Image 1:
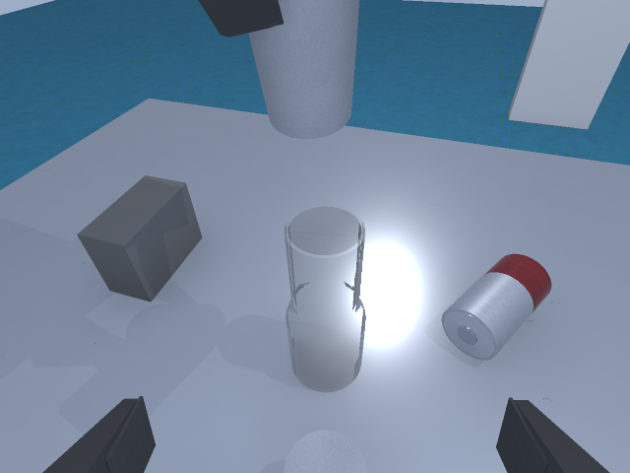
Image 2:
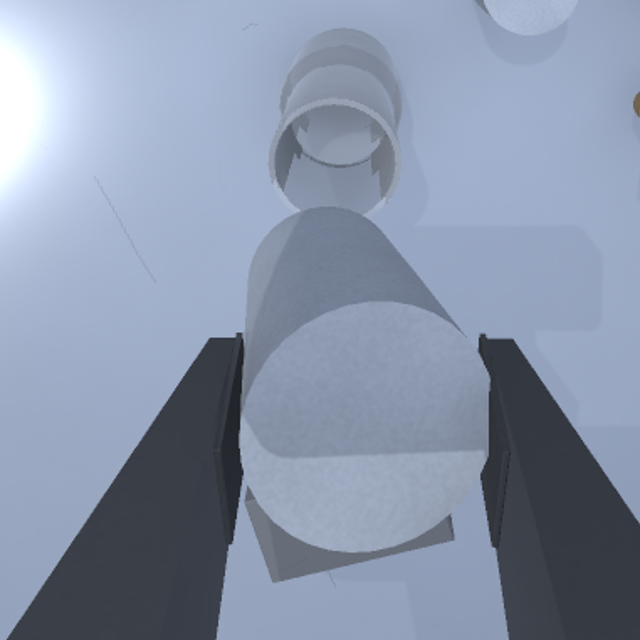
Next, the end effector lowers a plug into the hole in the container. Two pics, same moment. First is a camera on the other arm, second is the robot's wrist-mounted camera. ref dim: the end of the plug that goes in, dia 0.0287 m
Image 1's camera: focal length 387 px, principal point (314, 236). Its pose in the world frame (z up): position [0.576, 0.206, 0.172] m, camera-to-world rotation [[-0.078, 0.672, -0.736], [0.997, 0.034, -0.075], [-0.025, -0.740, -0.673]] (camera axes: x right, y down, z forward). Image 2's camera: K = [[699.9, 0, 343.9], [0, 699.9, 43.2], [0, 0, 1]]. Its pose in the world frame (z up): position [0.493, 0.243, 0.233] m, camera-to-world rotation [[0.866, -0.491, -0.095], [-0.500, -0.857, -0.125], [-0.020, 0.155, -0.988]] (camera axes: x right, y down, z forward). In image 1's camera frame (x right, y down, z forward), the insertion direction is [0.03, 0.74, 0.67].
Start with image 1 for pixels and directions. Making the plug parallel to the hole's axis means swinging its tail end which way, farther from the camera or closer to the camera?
Farther
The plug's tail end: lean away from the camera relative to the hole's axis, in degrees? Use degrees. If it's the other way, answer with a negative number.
-11
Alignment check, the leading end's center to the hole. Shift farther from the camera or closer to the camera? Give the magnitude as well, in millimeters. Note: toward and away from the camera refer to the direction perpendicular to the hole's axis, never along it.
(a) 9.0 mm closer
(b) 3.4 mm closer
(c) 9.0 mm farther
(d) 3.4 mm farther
b
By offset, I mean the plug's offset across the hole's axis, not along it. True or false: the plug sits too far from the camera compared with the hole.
True
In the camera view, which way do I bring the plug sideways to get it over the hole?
To the right
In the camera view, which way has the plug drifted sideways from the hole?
To the left
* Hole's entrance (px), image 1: (324, 229)
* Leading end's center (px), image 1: (309, 112)
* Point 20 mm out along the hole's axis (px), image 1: (324, 187)
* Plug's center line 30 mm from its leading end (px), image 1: (301, 13)
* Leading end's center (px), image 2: (323, 280)
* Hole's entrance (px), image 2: (334, 163)
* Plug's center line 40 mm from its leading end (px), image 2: (367, 415)
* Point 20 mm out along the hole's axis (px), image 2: (331, 193)
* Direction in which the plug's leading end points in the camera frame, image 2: [-0.16, -0.07, 0.98]
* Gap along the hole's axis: 47.3 mm
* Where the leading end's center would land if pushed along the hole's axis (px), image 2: (333, 185)
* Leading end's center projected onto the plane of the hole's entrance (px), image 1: (313, 223)
